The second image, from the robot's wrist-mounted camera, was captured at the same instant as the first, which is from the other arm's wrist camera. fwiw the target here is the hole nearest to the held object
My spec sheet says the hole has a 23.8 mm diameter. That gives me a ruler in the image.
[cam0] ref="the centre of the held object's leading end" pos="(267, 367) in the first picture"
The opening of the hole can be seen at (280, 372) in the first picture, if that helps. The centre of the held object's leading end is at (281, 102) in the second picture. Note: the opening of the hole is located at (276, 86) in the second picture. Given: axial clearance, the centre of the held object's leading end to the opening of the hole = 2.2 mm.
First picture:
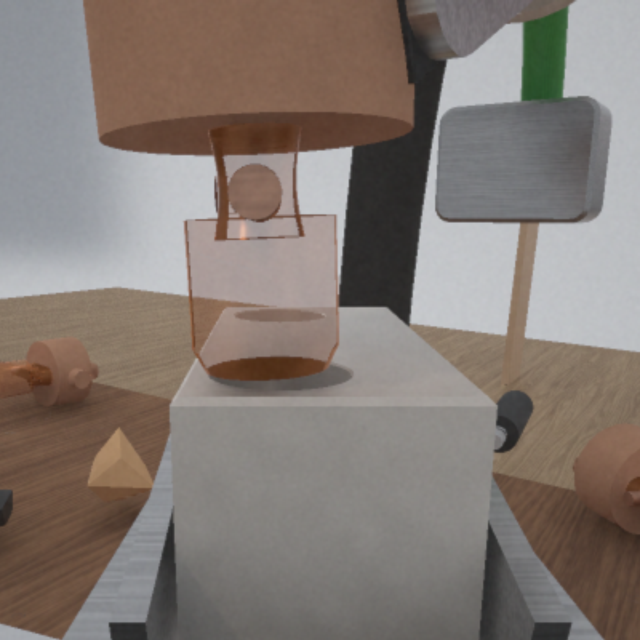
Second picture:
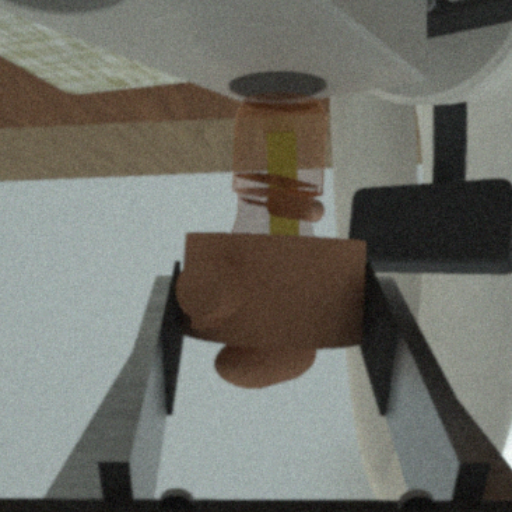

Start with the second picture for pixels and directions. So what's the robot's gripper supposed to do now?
Tilt the held object's tail end 2.7° to the right, pivoting on its tip. Move the held object 1.2 mm to the left and 6.4 mm toward the viewer. Then push it straight in.
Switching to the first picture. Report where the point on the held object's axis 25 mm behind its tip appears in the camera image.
(259, 205)
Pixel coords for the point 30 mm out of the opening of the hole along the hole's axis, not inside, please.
(281, 187)
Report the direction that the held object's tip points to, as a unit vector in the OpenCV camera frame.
[0.04, 0.98, 0.22]
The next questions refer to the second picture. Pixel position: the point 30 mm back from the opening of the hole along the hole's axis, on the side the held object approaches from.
(276, 209)
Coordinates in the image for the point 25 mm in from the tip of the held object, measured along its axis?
(276, 200)
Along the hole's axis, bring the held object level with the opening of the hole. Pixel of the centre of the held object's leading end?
(281, 93)
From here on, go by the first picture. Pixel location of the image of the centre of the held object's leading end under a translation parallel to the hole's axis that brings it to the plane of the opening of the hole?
(267, 380)
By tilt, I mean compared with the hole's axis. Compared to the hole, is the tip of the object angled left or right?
Right.
